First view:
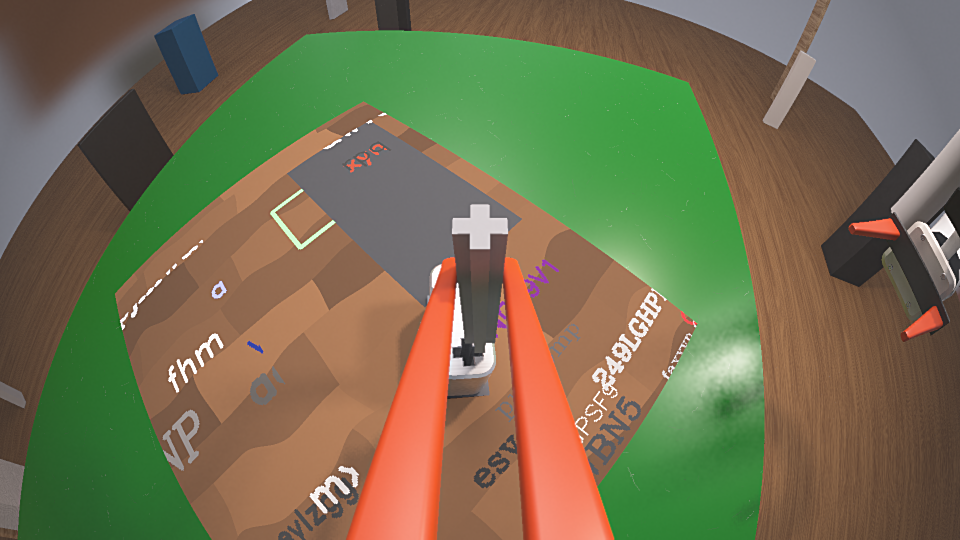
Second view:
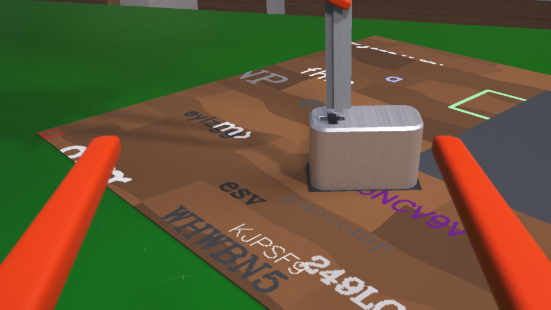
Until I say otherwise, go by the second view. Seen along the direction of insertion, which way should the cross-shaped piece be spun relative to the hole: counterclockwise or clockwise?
It should be spun counterclockwise.
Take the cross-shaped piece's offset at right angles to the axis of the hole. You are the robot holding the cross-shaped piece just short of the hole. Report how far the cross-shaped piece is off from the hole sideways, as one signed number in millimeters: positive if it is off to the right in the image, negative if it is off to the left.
+3 mm
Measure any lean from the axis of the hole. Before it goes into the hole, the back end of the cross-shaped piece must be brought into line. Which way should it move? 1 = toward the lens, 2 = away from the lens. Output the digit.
1
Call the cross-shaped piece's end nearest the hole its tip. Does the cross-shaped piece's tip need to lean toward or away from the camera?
It needs to lean away from the camera.
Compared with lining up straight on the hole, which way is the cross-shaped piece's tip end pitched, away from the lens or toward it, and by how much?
Toward the lens, 7°
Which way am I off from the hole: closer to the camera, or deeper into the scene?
Closer to the camera.
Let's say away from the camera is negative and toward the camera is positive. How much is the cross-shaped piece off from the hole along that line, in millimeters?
+5 mm
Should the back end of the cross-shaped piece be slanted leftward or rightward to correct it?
It should be slanted rightward.
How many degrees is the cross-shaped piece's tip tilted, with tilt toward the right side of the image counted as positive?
2°
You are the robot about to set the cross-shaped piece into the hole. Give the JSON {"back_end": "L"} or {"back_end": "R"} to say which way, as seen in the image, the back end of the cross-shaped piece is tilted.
{"back_end": "L"}
